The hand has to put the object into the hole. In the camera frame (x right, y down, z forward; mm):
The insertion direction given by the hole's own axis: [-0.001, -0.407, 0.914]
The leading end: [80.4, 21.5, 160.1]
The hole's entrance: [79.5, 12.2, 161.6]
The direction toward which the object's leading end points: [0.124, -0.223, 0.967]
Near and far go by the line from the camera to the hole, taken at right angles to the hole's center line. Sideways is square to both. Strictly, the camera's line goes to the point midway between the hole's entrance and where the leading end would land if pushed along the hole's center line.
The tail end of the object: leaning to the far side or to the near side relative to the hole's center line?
Near side

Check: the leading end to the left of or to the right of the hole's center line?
Left

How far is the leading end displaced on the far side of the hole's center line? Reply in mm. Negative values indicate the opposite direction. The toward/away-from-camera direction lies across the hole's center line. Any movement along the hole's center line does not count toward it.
6
